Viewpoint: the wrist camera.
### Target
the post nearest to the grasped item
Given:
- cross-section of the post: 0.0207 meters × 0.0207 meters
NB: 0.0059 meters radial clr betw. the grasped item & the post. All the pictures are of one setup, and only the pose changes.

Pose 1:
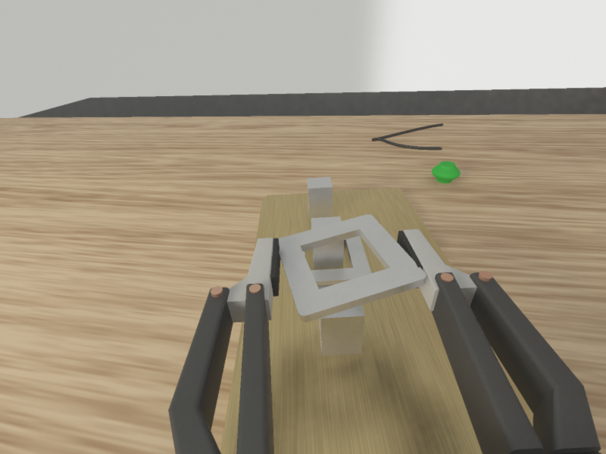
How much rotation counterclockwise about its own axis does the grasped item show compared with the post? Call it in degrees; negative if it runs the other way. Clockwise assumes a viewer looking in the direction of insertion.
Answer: 13

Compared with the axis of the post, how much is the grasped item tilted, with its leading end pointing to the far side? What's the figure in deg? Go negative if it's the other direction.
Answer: 1

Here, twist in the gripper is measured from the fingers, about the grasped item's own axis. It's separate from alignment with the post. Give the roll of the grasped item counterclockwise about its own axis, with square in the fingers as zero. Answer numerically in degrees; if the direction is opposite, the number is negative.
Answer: 13

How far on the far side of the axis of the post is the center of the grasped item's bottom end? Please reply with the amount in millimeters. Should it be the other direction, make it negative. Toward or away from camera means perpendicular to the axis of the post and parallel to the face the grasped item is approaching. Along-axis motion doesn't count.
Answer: 6.2

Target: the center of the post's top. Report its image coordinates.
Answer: (339, 300)

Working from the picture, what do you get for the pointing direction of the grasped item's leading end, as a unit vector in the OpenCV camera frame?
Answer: [0.15, 0.82, 0.55]

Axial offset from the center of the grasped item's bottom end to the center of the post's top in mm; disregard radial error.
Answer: 19.3 mm

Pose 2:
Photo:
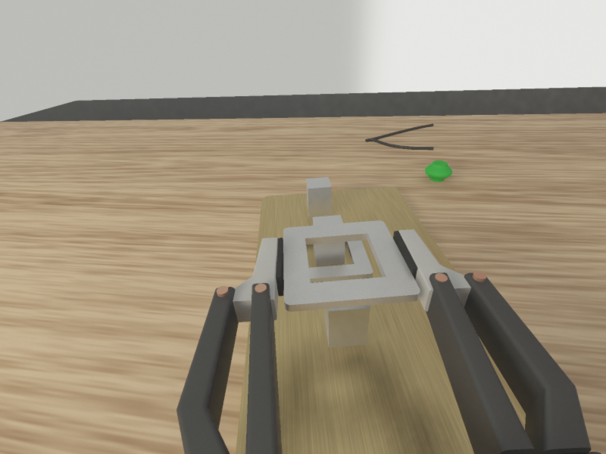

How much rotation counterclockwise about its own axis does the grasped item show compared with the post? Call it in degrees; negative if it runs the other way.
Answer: 0

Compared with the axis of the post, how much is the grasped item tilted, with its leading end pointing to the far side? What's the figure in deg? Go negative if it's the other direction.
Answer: 0

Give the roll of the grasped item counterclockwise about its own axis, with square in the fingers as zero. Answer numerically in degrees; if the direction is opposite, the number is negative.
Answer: 2

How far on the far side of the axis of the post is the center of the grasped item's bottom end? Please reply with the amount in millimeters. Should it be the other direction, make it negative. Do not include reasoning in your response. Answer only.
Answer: -1.4

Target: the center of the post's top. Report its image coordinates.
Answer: (345, 294)

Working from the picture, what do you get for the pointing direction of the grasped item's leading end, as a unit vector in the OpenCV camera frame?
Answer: [0.05, 0.83, 0.55]

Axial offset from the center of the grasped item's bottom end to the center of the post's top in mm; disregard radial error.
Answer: 22.4 mm

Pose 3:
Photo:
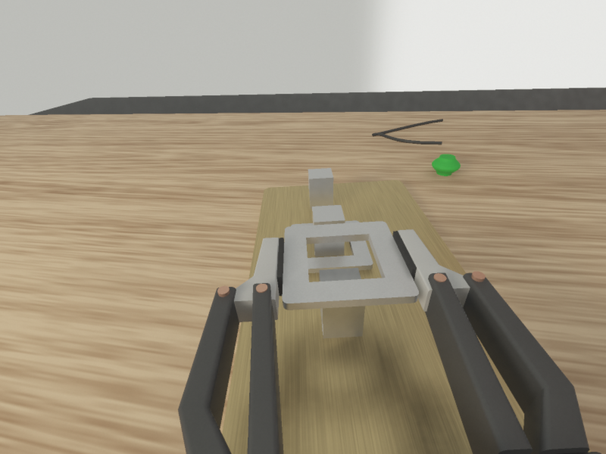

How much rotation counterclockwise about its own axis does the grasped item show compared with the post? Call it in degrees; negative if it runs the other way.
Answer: 0

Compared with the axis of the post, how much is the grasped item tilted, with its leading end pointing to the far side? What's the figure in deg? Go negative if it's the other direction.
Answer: 0

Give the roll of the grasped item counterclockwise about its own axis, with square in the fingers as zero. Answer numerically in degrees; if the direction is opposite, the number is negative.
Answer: 0

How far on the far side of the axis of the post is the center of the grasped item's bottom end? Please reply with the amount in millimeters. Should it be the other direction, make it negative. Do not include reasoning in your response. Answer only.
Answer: 0.0

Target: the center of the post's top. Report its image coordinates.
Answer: (341, 282)

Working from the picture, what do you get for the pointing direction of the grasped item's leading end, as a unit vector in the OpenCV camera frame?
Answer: [0.05, 0.83, 0.55]

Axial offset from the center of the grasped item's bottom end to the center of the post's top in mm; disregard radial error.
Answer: 13.1 mm

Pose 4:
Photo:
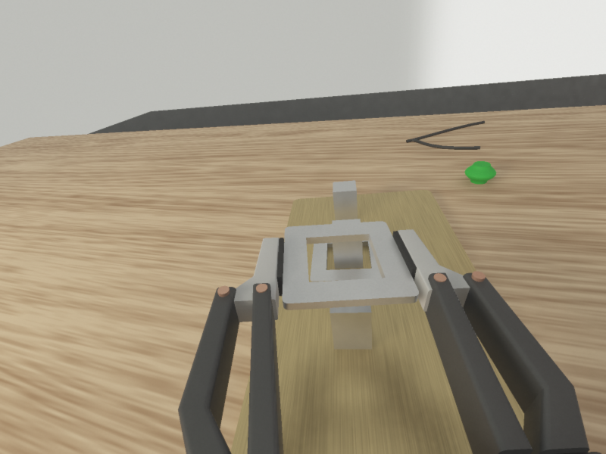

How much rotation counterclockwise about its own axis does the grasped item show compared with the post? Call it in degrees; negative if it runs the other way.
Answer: 7

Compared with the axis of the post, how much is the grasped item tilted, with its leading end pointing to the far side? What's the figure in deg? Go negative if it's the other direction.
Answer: 1

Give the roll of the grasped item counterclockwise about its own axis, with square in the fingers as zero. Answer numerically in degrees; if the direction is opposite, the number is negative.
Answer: 0

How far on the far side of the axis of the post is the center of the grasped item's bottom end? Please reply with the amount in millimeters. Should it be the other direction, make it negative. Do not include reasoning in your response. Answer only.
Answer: -2.7

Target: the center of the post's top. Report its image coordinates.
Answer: (349, 297)

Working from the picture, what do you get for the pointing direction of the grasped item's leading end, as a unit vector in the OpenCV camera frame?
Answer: [0.05, 0.83, 0.55]

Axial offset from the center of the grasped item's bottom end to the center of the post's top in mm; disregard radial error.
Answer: 26.4 mm

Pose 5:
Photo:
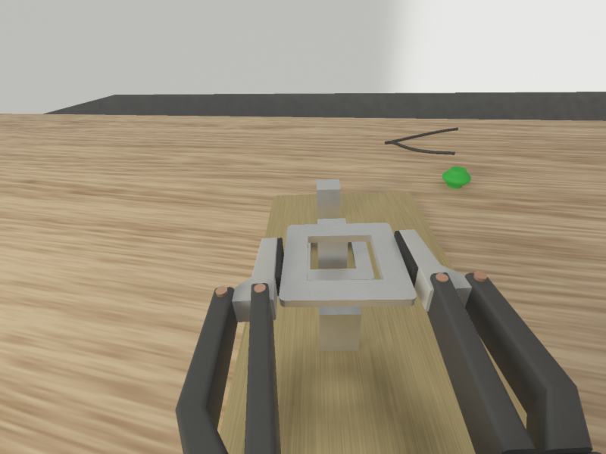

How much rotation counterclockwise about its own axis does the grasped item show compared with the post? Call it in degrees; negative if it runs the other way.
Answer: 0

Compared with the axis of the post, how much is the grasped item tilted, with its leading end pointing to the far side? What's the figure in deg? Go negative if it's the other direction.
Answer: 0

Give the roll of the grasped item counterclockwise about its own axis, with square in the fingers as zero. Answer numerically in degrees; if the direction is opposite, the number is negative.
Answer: -3

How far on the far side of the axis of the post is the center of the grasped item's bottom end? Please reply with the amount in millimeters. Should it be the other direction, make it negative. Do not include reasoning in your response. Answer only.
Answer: 0.7

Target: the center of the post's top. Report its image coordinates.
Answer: (338, 298)

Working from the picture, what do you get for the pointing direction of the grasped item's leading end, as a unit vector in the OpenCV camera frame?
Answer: [0.05, 0.83, 0.55]

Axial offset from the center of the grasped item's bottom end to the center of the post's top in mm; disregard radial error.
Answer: 23.9 mm

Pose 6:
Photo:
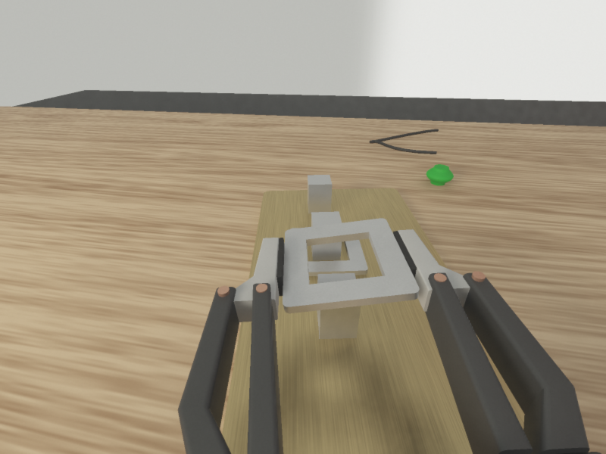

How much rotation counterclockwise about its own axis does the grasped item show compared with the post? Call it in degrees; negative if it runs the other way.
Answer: 0

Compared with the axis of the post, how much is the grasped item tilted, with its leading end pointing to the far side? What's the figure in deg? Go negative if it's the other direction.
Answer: 1

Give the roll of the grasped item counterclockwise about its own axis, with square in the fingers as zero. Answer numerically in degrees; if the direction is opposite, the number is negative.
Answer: 0

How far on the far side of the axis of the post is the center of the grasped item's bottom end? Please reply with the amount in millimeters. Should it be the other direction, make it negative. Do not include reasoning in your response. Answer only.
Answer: -5.3

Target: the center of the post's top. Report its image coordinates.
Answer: (338, 286)

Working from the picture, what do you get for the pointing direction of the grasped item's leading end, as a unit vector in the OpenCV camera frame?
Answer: [0.13, 0.82, 0.55]

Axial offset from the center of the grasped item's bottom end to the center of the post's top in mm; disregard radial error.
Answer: 21.4 mm

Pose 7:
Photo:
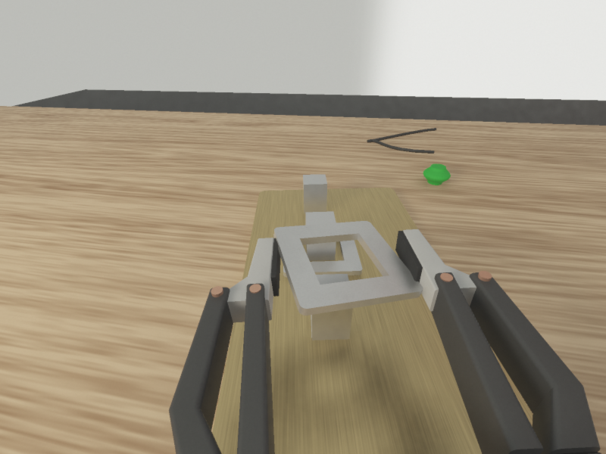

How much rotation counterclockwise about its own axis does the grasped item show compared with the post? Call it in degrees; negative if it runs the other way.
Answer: 14

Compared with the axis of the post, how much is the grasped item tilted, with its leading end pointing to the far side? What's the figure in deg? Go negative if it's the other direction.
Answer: -1

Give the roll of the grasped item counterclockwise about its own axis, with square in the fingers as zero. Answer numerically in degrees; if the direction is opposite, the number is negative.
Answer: 14

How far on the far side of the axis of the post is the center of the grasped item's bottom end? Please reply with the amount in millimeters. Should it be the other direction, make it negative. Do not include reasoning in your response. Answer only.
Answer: -3.7

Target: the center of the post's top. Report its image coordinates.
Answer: (330, 287)

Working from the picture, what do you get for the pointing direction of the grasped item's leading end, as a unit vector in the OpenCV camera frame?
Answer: [-0.10, 0.83, 0.55]

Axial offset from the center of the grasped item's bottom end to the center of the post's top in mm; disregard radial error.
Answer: 20.7 mm

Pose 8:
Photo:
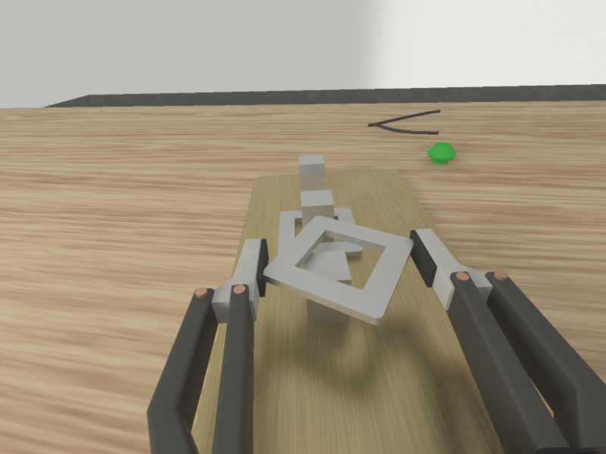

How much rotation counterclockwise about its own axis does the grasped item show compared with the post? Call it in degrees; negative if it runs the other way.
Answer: -31

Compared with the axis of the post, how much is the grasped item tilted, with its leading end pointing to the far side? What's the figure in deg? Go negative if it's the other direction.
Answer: 0

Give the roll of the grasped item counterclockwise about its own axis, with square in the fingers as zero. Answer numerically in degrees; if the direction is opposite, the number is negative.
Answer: -31

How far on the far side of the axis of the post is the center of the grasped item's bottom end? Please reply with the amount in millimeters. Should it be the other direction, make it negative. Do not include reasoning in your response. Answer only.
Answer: 1.5

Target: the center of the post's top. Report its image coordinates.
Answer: (326, 265)

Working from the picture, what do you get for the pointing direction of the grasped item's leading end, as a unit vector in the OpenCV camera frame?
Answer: [0.04, 0.83, 0.56]

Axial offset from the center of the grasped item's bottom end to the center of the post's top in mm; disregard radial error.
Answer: 0.7 mm
